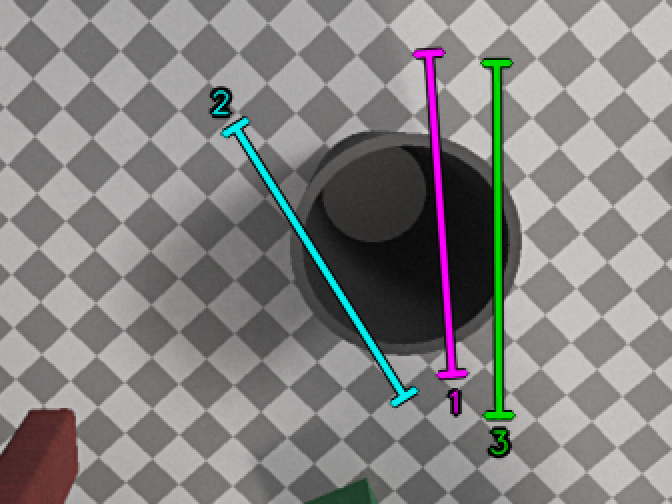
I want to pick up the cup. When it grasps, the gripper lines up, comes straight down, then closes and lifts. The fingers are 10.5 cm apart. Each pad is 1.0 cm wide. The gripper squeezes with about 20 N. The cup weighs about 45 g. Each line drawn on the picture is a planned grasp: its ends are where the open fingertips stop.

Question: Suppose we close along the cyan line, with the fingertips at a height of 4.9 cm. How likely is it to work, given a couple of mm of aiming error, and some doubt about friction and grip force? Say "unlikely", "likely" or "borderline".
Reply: unlikely
